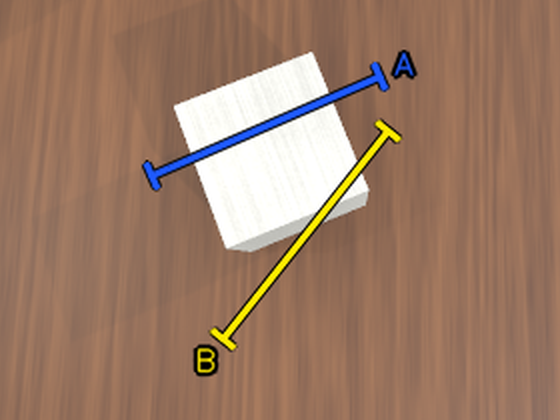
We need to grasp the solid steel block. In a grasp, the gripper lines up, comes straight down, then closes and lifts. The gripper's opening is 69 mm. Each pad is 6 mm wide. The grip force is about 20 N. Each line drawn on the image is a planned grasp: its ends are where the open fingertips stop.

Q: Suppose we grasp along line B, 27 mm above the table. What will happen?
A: It slips out as the fingers close.
